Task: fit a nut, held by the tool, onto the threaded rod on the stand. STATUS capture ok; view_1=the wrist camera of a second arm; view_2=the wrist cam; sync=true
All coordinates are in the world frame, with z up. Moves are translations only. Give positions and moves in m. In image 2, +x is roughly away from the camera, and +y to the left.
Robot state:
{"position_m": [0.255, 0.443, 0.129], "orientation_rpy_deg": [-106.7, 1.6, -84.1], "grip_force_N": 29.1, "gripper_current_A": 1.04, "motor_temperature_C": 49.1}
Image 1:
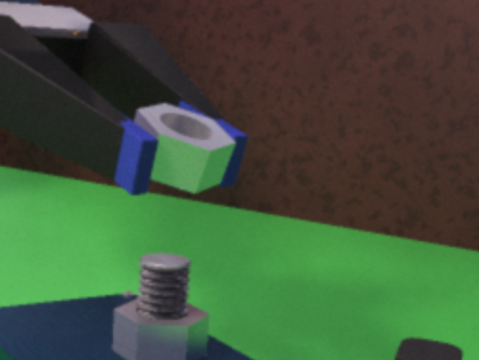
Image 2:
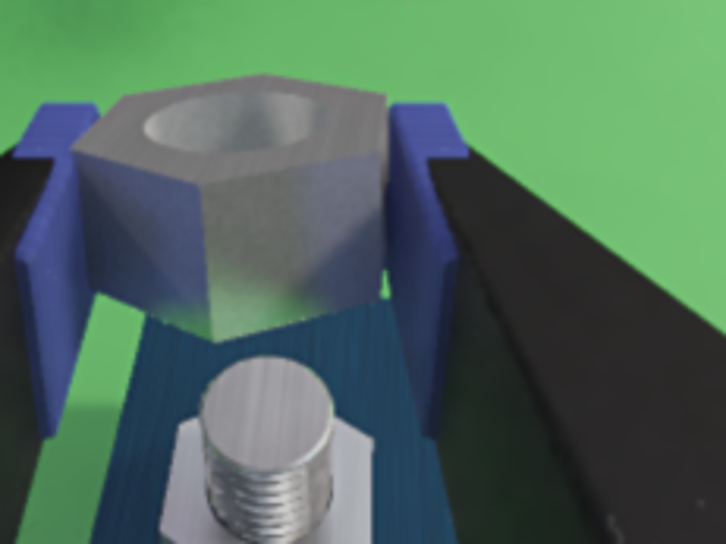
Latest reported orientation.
[-106.7, 1.6, -84.1]

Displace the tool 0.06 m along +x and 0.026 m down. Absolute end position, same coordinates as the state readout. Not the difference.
[0.315, 0.443, 0.103]
